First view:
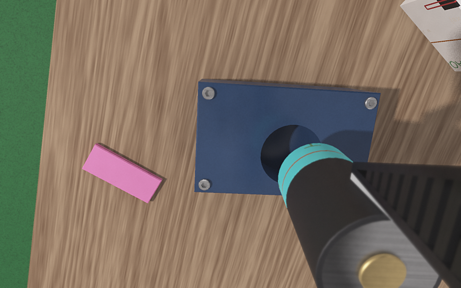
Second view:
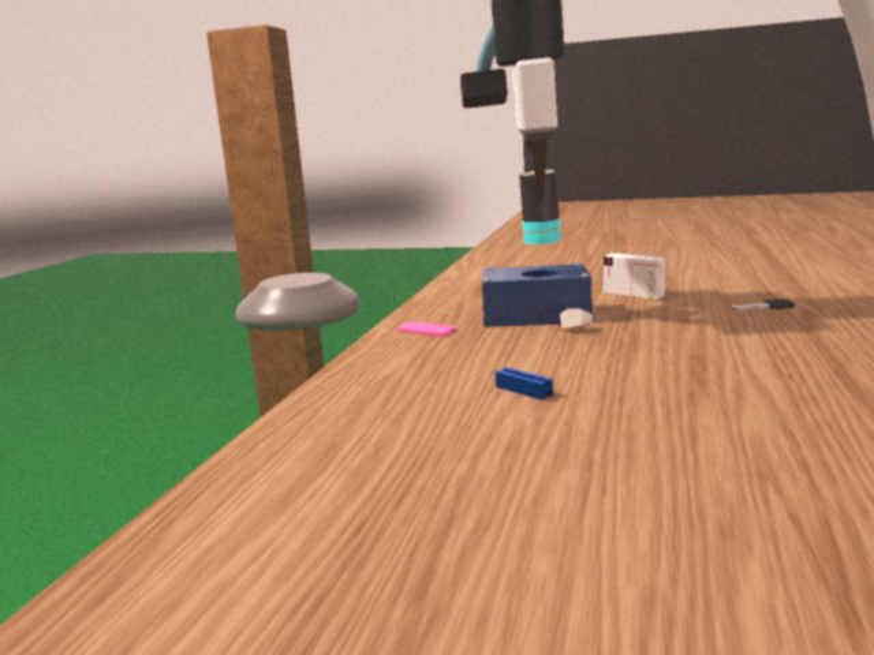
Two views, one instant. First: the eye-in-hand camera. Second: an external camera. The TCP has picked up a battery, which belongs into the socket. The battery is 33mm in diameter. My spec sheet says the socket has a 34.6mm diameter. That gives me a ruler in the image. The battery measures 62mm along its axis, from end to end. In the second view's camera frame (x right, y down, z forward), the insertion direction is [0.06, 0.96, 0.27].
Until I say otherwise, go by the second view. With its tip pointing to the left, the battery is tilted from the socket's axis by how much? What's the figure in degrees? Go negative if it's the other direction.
-2.5

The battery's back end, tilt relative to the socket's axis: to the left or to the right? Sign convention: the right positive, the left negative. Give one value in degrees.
-2.5

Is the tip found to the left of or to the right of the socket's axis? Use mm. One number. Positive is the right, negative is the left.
+2.9

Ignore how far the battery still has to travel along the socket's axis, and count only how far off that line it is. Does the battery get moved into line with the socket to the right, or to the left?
left

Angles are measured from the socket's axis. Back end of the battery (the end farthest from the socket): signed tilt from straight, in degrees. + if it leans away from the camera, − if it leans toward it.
-2.1°
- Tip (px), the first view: (314, 177)
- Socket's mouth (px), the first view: (291, 155)
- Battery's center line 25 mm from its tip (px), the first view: (332, 204)
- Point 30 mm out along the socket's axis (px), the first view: (308, 174)
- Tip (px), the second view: (542, 240)
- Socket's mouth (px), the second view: (539, 273)
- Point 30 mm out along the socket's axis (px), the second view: (539, 241)
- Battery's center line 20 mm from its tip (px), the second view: (540, 218)
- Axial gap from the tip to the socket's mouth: 30.4 mm
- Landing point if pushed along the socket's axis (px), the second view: (543, 273)
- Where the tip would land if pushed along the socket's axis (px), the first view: (296, 157)
